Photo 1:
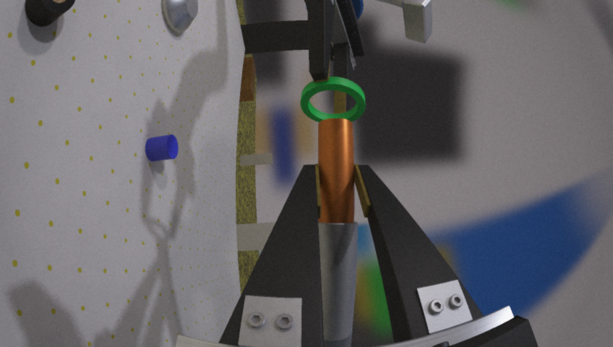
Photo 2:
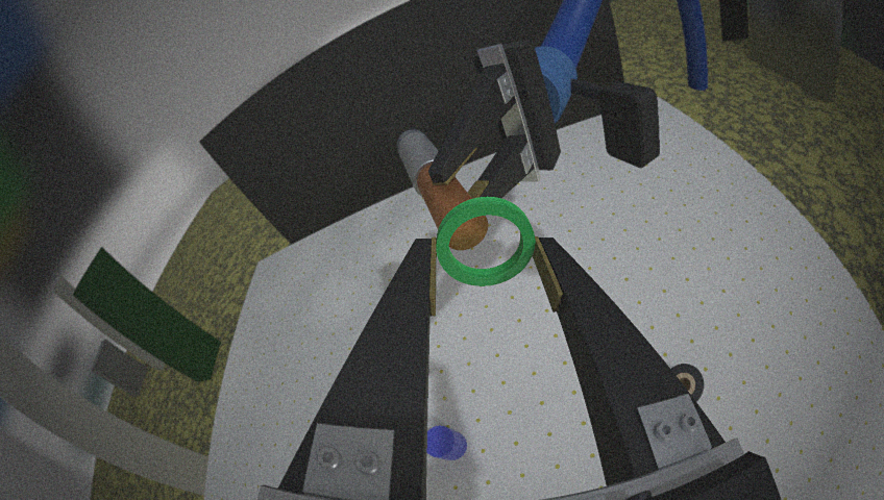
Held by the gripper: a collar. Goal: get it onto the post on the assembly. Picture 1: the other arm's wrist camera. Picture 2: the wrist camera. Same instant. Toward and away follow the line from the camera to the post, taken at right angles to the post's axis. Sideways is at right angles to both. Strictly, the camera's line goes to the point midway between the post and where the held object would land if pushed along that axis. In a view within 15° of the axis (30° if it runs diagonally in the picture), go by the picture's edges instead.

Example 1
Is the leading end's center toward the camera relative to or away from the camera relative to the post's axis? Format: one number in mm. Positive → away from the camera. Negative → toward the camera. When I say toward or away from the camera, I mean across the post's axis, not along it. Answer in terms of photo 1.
-5.1

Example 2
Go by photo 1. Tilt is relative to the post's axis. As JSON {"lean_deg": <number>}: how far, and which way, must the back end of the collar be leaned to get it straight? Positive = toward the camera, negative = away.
{"lean_deg": 13}

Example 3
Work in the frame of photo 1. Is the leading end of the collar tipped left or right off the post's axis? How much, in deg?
Left, 3°

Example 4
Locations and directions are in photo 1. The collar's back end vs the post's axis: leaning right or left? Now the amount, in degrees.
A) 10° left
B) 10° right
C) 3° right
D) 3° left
C

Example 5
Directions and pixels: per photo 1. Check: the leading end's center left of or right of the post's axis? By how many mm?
Left, 1.4 mm

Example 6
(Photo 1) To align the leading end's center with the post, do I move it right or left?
Right
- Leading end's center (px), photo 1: [332, 106]
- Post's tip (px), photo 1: [335, 124]
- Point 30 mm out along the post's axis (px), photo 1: [334, 82]
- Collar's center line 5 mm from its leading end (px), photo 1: [332, 100]
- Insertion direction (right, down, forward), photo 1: [-0.02, 0.99, -0.15]
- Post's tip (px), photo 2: [465, 229]
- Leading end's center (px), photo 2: [484, 240]
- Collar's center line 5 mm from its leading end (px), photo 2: [486, 247]
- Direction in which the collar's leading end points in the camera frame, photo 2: [-0.01, -0.57, 0.82]
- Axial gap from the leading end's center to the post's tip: 9.6 mm
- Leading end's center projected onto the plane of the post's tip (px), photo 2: [476, 228]
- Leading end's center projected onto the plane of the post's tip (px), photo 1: [333, 121]

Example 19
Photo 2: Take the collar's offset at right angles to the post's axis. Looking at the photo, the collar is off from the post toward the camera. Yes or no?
No

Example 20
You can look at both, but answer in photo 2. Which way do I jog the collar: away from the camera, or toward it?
toward
